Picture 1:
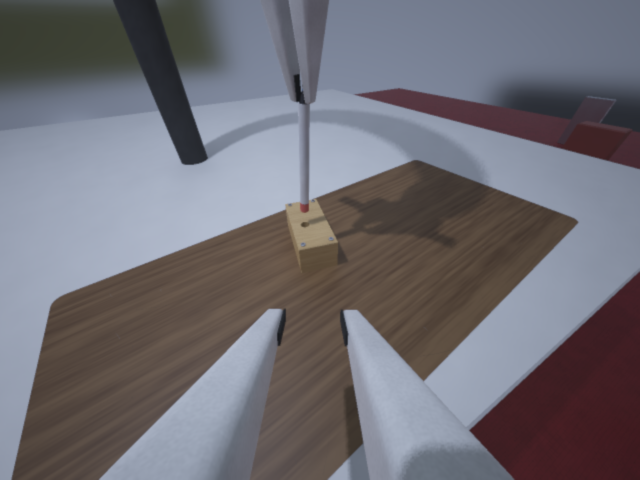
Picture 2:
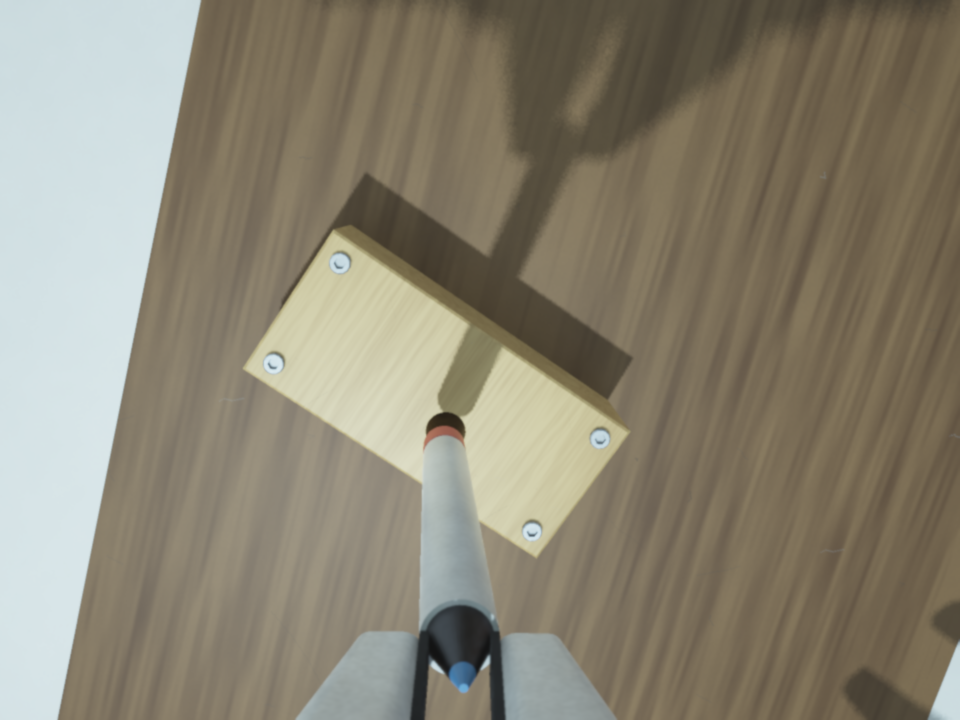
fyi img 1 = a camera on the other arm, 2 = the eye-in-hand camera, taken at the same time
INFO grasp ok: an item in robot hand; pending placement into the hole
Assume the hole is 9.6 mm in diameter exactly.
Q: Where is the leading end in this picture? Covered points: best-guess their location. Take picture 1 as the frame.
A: (304, 211)
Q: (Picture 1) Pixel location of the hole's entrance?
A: (305, 224)
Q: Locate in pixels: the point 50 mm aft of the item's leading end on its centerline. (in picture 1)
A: (304, 163)
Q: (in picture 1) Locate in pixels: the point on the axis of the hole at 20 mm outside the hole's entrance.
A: (303, 208)
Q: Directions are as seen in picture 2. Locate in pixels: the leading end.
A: (443, 445)
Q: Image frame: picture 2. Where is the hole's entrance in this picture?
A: (445, 431)
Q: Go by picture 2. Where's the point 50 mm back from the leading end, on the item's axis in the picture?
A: (449, 512)
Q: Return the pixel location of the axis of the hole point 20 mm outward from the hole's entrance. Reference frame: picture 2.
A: (444, 455)
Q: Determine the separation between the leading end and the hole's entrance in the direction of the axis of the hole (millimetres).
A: 17 mm
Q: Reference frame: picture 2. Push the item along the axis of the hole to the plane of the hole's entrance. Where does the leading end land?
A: (445, 425)
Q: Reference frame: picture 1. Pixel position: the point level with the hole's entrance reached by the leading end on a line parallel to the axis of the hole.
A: (305, 223)
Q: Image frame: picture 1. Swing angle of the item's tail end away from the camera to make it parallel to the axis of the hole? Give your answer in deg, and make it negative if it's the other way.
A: -1
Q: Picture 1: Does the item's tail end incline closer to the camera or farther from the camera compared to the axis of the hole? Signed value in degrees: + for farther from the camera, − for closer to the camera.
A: 1
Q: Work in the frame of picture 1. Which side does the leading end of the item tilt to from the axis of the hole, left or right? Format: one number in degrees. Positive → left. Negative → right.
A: 4
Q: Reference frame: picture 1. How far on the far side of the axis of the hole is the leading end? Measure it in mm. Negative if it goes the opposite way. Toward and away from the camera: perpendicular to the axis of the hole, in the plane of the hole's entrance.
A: 1
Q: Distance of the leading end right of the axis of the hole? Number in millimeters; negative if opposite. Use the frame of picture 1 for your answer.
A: 1
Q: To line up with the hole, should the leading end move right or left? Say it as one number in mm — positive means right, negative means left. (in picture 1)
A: -1
